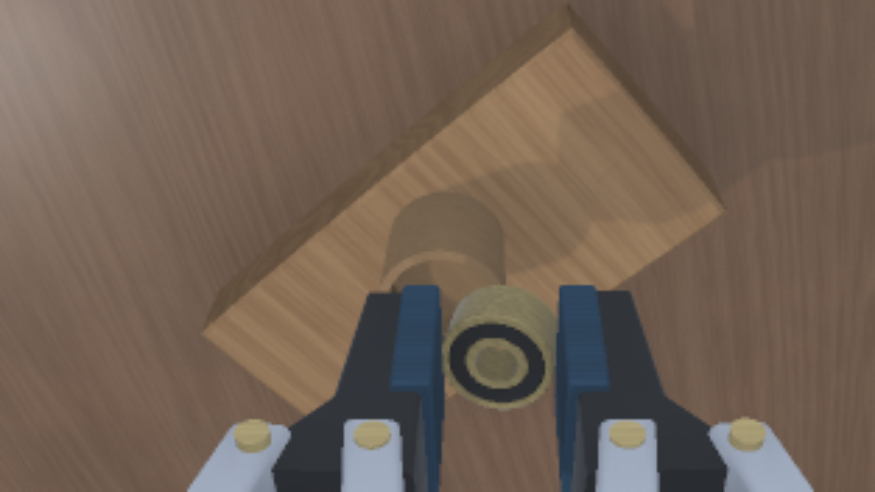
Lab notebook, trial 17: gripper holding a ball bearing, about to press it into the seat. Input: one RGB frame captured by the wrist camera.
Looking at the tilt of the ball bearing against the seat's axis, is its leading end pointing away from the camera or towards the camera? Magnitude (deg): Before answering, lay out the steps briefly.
If it were straight, the ball bearing would be seen about 37° from end-on
It's seen about 35° from end-on
Its rear end leans 37 - 35 = 2° towards the camera, so its leading end points away from the camera
Answer: away, 2°
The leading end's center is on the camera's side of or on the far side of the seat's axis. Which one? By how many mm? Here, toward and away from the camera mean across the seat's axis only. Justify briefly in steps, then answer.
Leading end at (505, 332), seat at (441, 304)
Gap along the axis ≈ 12.9 mm
Pushed straight in, it lands at (505, 287)
Its miss has a component of 19.2 px towards the camera
Scale that way ≈ 4.68 px/mm
Offset = 19.2 / 4.68 = 4.1 mm
Answer: camera's side, 4.1 mm
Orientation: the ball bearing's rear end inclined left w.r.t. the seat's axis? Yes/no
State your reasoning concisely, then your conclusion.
Leading end at (505, 332)
10 mm back along its center line: (495, 368)
If it were straight, that would be at (506, 372)
The difference has a component of 11.4 px left
At about 6.49 px/mm, that's 11.4 / 6.49 = 1.8 mm
Its rear end leans asin(1.8 / 10) = 10° that way, so its leading end points right
Answer: yes
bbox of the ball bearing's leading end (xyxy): [452, 285, 560, 377]
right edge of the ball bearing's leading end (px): (560, 340)
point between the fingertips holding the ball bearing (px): (499, 343)
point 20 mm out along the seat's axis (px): (435, 377)
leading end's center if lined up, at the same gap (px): (437, 350)
